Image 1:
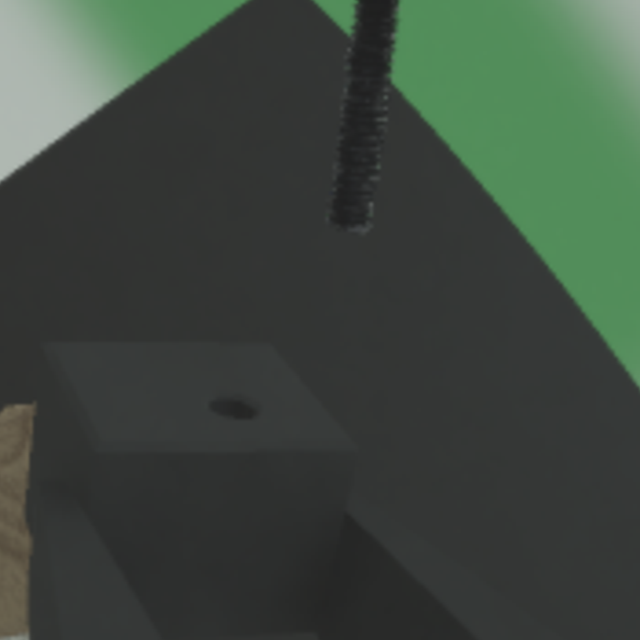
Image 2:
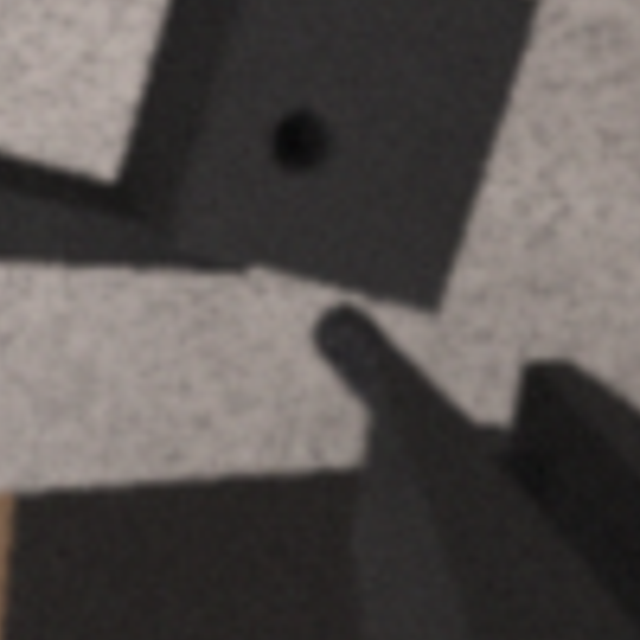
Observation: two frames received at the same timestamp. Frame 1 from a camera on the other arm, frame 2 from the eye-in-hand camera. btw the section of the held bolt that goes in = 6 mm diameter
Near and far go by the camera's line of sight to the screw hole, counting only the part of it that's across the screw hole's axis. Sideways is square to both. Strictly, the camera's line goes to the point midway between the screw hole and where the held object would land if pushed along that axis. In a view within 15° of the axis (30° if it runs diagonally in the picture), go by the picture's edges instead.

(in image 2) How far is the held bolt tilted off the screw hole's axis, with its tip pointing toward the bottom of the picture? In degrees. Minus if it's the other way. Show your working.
Tip at (341, 331)
10 mm back along its center line: (373, 367)
If it were straight, that would be at (373, 367)
The difference has a component of 0.0 px toward the top of the picture
At about 11.12 px/mm, that's 0.0 / 11.12 = 0.0 mm
Its back end leans asin(0.0 / 10) = 0° that way
So: 0
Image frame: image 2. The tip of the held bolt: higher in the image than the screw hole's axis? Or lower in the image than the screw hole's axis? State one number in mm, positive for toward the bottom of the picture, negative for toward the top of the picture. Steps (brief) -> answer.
Tip at (341, 331), screw hole at (303, 142)
Gap along the axis ≈ 24.0 mm
Pushed straight in, it lands at (275, 259)
Its miss has a component of 117.4 px toward the bottom of the picture
Scale that way ≈ 9.75 px/mm
Offset = 117.4 / 9.75 = 12.0 mm
So: 12.0
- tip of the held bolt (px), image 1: (347, 225)
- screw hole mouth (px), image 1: (233, 405)
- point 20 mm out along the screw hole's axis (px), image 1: (256, 254)
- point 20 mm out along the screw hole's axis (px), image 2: (361, 191)
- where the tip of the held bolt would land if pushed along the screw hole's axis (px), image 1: (315, 402)
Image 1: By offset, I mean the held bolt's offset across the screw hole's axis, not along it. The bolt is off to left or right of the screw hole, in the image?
Right
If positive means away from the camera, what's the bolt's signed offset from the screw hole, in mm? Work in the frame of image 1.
+6.2 mm
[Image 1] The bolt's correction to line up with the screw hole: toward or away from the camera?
Toward
